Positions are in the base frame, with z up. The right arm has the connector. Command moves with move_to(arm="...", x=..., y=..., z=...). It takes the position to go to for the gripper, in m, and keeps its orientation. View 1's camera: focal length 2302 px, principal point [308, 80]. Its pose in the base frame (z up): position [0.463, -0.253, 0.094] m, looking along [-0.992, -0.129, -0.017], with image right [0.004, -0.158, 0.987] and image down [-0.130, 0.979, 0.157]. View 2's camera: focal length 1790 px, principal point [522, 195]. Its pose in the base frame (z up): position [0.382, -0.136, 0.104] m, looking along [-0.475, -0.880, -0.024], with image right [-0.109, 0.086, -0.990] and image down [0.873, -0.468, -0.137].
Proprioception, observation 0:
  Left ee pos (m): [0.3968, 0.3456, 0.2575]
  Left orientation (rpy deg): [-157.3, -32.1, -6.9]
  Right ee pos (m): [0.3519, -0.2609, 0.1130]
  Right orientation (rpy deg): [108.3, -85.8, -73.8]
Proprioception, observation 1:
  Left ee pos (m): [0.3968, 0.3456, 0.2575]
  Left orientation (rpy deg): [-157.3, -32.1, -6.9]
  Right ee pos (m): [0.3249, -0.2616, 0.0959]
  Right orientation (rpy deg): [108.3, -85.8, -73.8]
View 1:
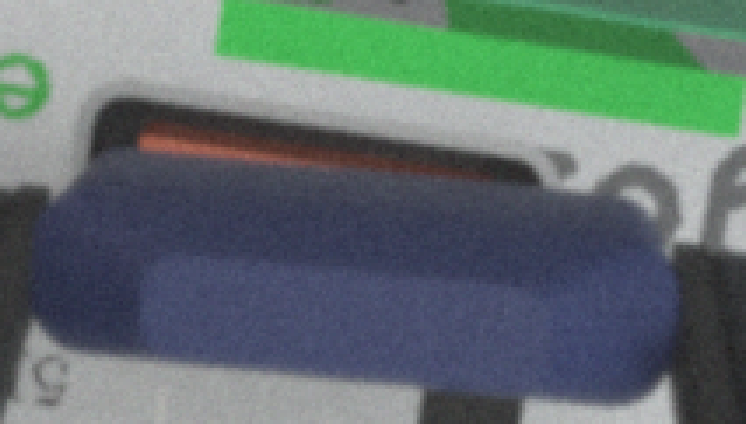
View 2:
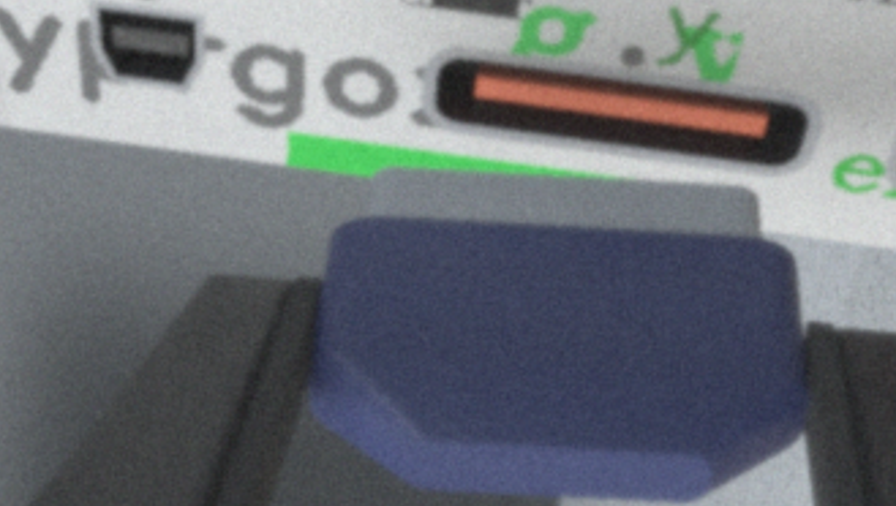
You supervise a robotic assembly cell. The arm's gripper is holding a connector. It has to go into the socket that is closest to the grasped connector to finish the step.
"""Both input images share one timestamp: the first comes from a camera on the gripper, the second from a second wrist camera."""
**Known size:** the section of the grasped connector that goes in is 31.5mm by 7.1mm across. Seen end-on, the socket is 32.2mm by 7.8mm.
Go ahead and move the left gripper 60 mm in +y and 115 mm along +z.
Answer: move_to(arm="left", x=0.3968, y=0.4056, z=0.3725)
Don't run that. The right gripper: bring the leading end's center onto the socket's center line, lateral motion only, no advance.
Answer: move_to(arm="right", x=0.3249, y=-0.2615, z=0.0917)
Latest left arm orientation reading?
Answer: [-157.3, -32.1, -6.9]
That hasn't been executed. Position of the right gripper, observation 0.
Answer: [0.3519, -0.2609, 0.1130]
